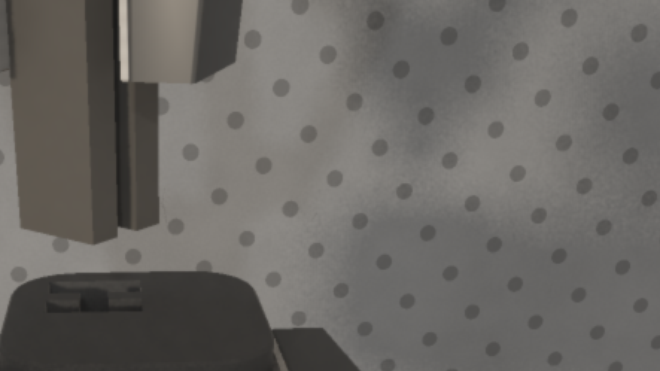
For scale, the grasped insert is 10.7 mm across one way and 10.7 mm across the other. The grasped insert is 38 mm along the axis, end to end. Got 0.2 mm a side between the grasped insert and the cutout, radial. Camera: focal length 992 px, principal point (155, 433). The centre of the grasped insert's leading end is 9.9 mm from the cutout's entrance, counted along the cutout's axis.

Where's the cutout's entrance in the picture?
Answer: (94, 296)
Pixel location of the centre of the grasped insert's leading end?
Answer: (90, 225)
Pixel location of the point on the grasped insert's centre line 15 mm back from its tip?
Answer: (84, 80)
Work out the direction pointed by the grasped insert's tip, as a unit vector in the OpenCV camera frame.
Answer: [0.01, 0.89, 0.45]
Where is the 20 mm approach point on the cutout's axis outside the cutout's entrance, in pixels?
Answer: (87, 121)
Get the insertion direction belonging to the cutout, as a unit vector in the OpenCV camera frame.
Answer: [0.01, 0.89, 0.45]
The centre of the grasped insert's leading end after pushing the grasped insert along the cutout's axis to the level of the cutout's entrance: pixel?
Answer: (93, 311)
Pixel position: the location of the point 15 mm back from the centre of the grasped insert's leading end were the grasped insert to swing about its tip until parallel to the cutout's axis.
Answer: (84, 80)
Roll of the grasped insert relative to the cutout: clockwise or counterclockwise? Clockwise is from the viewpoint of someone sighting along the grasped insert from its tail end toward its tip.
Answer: Clockwise
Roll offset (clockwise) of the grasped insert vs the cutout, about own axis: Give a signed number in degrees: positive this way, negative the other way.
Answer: 42
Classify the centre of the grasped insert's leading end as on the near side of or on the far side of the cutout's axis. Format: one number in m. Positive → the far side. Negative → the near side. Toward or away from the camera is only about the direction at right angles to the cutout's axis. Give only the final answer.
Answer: -0.0055
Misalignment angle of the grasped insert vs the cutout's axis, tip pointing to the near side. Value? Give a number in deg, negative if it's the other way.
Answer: 0
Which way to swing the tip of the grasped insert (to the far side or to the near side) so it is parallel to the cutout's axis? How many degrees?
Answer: 0°
